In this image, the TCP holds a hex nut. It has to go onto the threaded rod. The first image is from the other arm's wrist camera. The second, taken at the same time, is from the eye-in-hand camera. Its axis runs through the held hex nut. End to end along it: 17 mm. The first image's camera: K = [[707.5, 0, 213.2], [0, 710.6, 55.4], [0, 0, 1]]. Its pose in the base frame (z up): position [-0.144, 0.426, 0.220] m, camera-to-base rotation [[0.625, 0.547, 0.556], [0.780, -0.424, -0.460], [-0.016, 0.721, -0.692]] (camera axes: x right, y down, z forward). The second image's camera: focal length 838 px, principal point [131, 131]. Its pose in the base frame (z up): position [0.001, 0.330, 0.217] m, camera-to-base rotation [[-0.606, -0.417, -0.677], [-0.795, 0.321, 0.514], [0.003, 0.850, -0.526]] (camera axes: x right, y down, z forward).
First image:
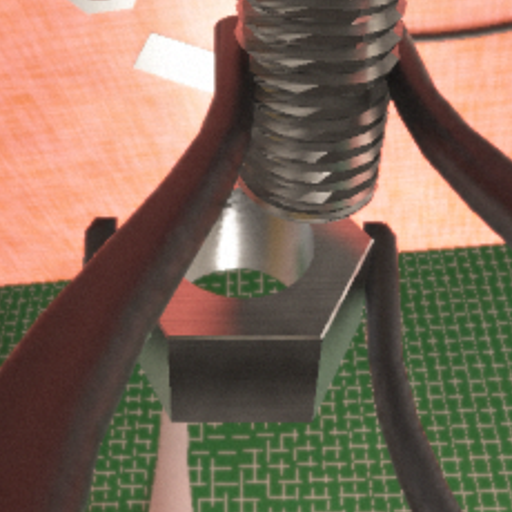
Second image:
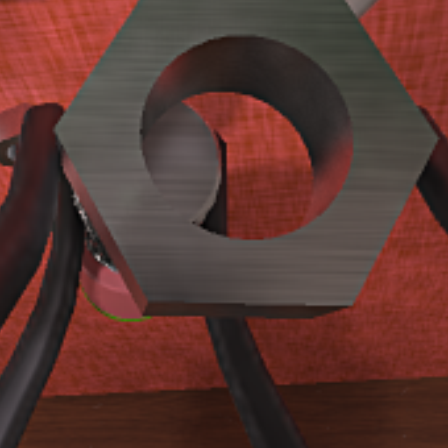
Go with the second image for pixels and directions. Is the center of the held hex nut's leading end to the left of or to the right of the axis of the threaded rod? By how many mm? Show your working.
Leading end at [224, 175], threaded rod at [146, 160]
Gap along the axis ≈ 8.0 mm
Pushed straight on, it lands at [216, 190]
Its miss has a component of 69.7 px to the right
Scale that way ≈ 7.99 px/mm
Offset = 69.7 / 7.99 = 8.7 mm
Answer: right, 8.7 mm
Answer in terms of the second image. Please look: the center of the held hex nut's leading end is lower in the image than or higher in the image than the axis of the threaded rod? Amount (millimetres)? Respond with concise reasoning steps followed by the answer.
Leading end at [224, 175], threaded rod at [146, 160]
Gap along the axis ≈ 8.0 mm
Pushed straight on, it lands at [216, 190]
Its miss has a component of 29.8 px toward the bottom of the picture
Scale that way ≈ 7.79 px/mm
Offset = 29.8 / 7.79 = 3.8 mm
Answer: lower, 3.8 mm
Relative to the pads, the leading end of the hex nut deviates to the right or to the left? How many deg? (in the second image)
0°
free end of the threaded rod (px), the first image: [304, 176]
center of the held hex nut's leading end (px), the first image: [240, 238]
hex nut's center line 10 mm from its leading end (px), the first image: [239, 288]
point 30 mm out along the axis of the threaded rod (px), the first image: [292, 322]
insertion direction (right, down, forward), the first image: [0.00, -0.86, -0.52]
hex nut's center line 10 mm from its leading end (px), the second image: [236, 152]
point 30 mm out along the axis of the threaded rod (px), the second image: [158, 77]
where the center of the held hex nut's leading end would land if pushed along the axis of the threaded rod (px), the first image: [241, 194]
